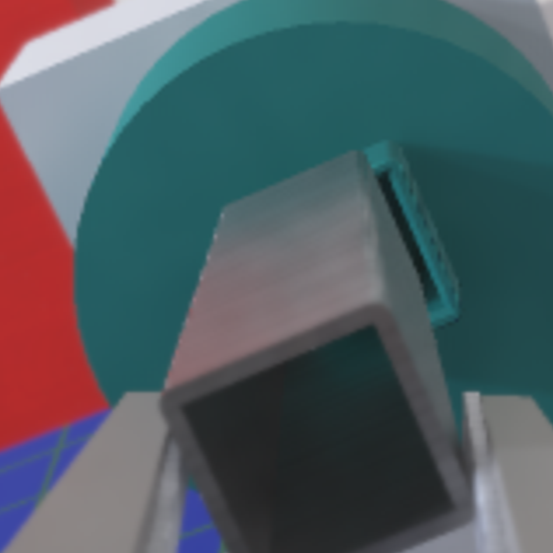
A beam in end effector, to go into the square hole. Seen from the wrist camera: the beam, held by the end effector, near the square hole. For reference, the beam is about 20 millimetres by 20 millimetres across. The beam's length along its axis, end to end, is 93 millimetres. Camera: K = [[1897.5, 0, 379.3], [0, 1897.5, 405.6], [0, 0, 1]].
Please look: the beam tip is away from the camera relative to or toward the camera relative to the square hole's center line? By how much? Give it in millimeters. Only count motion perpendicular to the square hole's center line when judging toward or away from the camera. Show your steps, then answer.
Tip at [321, 249], square hole at [347, 272]
Gap along the axis ≈ 13.8 mm
Pushed straight in, it lands at [322, 216]
Its miss has a component of 55.5 px toward the camera
Scale that way ≈ 7.05 px/mm
Offset = 55.5 / 7.05 = 7.9 mm
Answer: Toward, 7.9 mm
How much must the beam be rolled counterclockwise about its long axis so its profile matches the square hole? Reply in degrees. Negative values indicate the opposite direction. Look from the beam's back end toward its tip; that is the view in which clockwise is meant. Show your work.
Across its tip, its midline runs from [249, 280] to [393, 218]
Matched to the square hole, that would run from [249, 279] to [393, 218]
So it's rolled about 0°
Answer: 0
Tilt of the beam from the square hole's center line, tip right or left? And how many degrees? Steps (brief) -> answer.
Tip at [321, 249]
50 mm back along its center line: [320, 336]
If it were straight, that would be at [317, 403]
The difference has a component of 3.1 px right
At about 9.74 px/mm, that's 3.1 / 9.74 = 0.3 mm
Its back end leans asin(0.3 / 50) = 0° that way
Answer: 0°
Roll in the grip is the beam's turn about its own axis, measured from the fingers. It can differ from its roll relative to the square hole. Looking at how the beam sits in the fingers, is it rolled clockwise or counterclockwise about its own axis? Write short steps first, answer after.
Across its tip, its midline runs from [249, 280] to [393, 218]
Square in the fingers, that would run from [242, 248] to [399, 250]
So it's rolled about 24° counterclockwise
Answer: Counterclockwise
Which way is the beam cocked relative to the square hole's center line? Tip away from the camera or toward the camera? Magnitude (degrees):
Away, 8°
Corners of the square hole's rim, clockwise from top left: [248, 234], [388, 177], [445, 309], [308, 364]
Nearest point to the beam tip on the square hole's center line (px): [348, 307]
